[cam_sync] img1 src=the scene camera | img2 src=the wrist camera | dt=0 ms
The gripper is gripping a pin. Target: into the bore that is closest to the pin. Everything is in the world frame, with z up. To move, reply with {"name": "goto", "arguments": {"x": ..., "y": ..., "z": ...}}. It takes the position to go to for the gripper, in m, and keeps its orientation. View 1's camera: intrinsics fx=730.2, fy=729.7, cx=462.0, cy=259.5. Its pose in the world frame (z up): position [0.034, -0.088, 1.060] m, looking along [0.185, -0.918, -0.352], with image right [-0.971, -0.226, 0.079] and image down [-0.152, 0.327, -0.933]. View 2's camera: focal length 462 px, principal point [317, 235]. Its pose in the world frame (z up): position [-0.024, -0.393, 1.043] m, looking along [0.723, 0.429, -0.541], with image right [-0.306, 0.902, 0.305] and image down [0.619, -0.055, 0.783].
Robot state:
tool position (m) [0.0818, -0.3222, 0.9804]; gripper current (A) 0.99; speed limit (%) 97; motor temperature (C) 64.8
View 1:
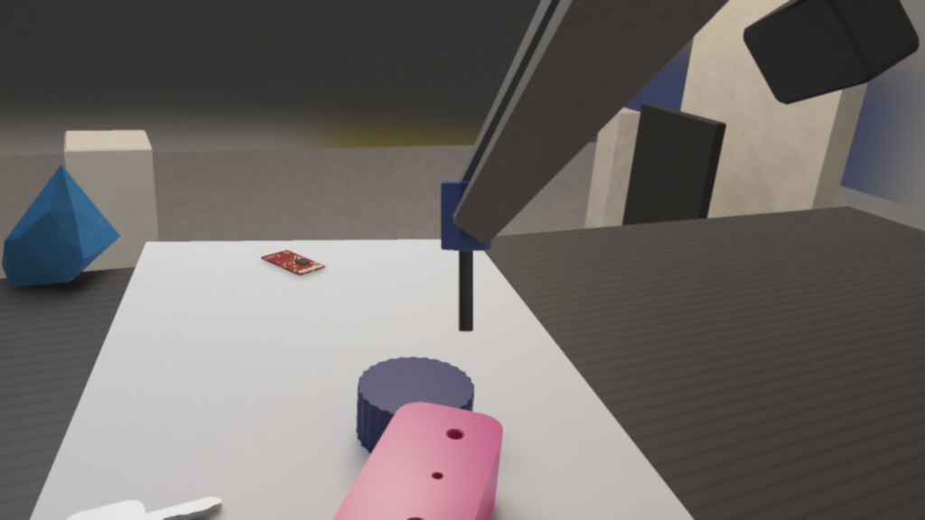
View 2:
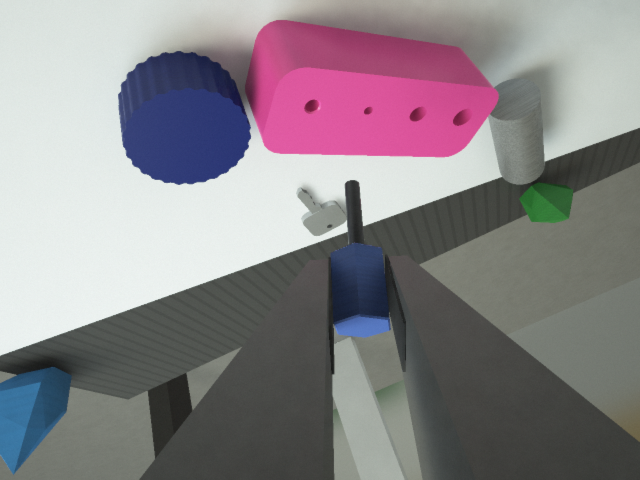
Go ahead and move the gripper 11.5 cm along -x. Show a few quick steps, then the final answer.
Now at [0.0818, -0.3222, 0.9804]
Move by [-0.1150, 0.0000, 0.0000]
x: 0.0818 - 0.1150 = -0.0332
y: -0.3222 + 0.0000 = -0.3222
z: 0.9804 + 0.0000 = 0.9804
So: {"name": "goto", "arguments": {"x": -0.0332, "y": -0.3222, "z": 0.9804}}
